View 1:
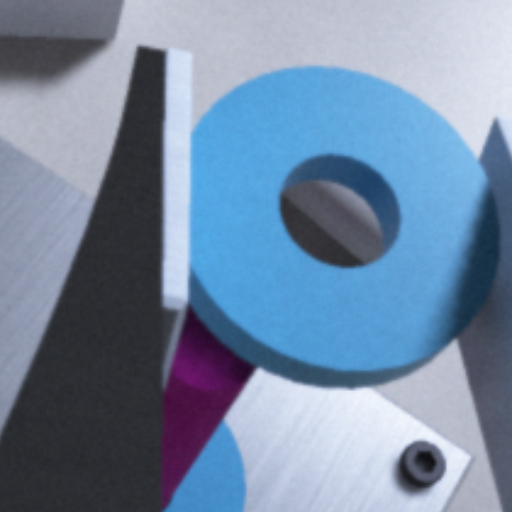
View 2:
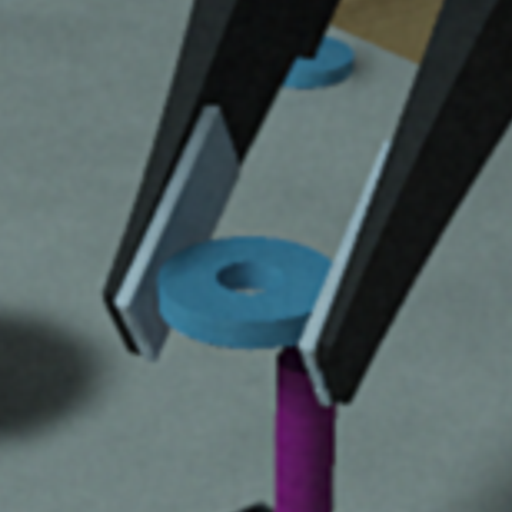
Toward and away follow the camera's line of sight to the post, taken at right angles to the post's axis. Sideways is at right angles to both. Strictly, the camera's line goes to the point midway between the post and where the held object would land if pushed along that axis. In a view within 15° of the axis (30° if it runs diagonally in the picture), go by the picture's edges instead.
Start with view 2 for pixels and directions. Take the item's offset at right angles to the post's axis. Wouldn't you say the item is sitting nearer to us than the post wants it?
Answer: Yes
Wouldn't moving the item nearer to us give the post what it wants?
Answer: No
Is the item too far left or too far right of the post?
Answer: left
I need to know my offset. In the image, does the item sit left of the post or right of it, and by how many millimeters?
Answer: Left of it, 8.5 mm
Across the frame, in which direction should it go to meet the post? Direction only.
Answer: right
